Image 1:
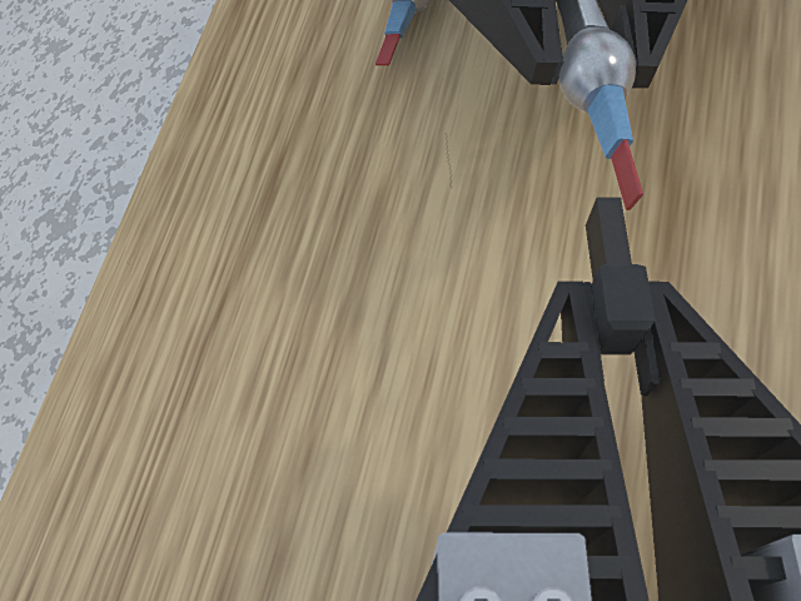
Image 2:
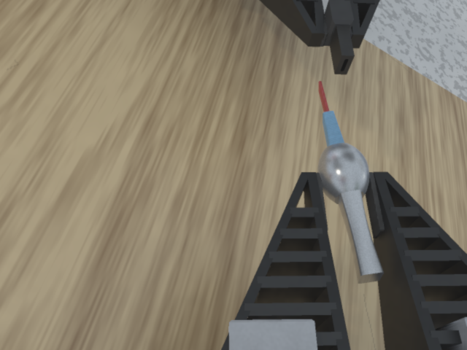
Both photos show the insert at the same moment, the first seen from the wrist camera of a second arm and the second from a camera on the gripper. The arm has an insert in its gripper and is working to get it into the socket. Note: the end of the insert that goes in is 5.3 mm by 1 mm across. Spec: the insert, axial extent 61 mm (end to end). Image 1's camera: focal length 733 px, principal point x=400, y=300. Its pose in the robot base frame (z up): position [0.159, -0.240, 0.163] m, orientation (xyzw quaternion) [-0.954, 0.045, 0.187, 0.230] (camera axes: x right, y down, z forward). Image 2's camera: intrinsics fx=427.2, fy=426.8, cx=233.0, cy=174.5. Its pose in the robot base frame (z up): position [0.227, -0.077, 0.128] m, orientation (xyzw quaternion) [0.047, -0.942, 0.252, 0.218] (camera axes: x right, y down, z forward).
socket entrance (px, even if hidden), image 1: x=602, y=211
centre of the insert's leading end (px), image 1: x=634, y=202
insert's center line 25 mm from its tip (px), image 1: x=603, y=95
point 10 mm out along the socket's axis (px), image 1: x=595, y=163
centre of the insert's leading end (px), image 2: x=319, y=86
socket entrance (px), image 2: x=344, y=65
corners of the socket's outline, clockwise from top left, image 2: x=344, y=59, x=348, y=59, x=343, y=71, x=339, y=71
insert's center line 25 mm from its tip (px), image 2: x=337, y=154
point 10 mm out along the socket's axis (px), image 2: x=349, y=90
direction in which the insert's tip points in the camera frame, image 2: [-0.11, -0.87, 0.47]
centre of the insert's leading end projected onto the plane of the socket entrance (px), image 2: x=318, y=74
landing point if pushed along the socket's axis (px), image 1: x=638, y=225
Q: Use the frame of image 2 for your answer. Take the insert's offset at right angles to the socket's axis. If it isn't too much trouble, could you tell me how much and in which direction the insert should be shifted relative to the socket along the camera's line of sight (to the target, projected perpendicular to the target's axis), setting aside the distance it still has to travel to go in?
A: 1.3 mm toward the camera
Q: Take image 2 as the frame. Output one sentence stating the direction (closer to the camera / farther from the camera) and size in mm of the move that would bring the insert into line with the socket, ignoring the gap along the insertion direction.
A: Move it 1.3 mm closer to the camera.
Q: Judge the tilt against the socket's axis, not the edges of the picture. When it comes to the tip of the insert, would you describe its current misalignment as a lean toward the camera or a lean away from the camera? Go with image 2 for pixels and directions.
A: Toward
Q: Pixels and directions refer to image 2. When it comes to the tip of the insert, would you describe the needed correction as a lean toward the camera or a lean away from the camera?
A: Away
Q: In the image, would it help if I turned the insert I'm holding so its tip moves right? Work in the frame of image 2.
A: Yes
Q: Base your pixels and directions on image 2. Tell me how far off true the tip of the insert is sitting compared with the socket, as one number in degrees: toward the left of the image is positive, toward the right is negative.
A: 5°
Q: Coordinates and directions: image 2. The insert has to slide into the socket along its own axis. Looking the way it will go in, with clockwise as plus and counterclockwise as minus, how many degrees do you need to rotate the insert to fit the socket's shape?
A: +13°
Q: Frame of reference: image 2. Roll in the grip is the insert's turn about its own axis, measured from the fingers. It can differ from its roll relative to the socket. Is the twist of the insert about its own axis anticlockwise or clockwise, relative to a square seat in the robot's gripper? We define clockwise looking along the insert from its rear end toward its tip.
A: anticlockwise
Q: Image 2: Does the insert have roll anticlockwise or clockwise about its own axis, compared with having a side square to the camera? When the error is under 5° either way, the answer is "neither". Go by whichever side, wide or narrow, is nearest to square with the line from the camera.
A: clockwise
